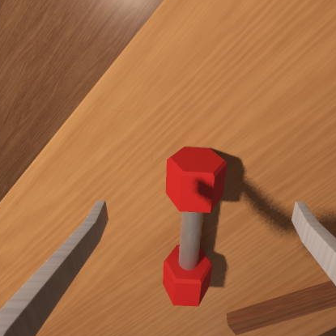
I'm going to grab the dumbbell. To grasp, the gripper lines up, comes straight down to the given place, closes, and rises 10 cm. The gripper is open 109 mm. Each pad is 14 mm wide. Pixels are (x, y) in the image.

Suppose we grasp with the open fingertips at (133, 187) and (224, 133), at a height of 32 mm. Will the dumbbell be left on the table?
Yes.
